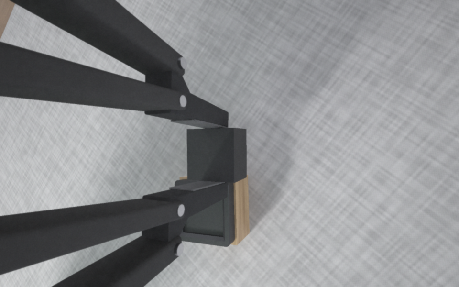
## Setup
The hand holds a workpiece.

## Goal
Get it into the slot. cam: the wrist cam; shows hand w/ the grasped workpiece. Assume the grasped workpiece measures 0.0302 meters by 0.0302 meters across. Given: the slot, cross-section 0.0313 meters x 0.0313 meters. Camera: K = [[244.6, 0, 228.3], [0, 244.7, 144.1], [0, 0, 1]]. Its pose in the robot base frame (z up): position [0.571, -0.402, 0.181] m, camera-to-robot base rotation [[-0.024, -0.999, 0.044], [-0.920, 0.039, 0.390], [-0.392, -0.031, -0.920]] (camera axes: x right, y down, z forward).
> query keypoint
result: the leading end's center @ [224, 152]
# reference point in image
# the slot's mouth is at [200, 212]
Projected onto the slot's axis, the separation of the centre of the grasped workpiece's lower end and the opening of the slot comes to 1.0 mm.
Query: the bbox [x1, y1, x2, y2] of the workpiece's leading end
[203, 128, 246, 177]
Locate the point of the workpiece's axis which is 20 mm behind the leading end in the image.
[210, 154]
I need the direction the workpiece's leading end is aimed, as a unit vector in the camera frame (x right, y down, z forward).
[0.39, -0.03, 0.92]
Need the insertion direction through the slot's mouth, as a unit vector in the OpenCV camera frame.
[0.39, 0.03, 0.92]
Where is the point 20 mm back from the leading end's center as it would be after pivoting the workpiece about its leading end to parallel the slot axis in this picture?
[210, 152]
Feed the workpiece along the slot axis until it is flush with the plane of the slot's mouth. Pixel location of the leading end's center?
[225, 152]
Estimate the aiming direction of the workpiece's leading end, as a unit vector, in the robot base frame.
[0.06, 0.00, -1.00]
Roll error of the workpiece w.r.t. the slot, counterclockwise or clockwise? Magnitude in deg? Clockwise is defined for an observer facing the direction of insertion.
Clockwise, 2°
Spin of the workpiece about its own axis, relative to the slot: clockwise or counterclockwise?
Clockwise
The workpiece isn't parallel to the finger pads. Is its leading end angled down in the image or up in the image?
Up
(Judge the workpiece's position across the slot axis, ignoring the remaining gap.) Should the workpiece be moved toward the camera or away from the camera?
away from the camera
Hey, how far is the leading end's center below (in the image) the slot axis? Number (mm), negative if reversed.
-33.8
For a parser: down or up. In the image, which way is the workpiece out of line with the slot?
up
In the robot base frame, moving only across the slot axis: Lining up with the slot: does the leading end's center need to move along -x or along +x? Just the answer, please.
-x
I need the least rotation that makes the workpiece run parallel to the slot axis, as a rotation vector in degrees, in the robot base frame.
[0, 3, 0]
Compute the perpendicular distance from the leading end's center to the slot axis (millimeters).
43.9 mm
